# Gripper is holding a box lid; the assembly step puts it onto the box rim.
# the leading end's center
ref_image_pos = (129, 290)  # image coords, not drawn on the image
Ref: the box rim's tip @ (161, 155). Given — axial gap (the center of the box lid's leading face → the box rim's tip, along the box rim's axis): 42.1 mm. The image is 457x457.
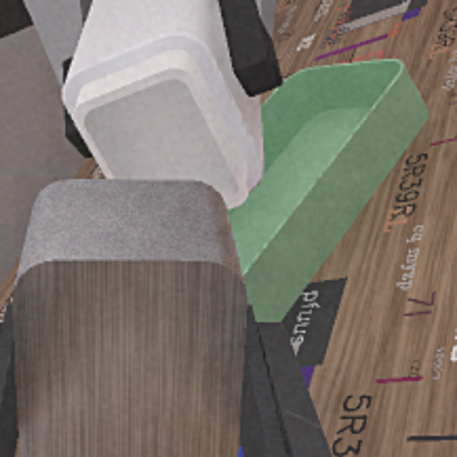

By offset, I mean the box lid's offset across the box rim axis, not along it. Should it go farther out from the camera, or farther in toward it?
Farther out from the camera, 1.9 mm.

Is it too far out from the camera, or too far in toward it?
Too far in toward the camera, 1.9 mm.

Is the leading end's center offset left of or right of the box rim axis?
left

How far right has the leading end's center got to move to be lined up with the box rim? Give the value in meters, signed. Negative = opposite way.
0.0026

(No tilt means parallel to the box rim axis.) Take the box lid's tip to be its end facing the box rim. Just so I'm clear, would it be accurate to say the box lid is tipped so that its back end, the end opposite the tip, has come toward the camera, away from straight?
Yes

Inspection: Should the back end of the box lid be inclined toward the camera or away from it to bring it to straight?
The back end should be inclined 10° away from the camera.

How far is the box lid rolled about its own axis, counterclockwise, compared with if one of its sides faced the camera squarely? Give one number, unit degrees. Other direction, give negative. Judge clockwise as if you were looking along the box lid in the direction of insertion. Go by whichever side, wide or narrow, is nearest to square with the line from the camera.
0

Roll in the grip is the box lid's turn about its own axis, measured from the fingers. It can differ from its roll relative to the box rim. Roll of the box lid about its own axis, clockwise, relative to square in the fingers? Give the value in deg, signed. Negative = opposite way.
0

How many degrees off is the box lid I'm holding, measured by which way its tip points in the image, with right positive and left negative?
-4°

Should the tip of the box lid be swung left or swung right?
It should be swung right.

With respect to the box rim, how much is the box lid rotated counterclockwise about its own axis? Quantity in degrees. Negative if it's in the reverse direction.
-26

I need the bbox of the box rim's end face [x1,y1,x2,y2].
[66, 62, 254, 238]

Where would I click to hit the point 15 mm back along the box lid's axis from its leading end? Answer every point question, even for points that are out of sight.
(129, 348)

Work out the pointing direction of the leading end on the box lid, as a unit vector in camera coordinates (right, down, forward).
[0.00, -0.34, 0.94]

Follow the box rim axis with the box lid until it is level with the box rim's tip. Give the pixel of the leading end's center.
(149, 145)

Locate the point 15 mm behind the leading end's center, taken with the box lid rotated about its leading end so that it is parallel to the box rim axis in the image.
(119, 362)
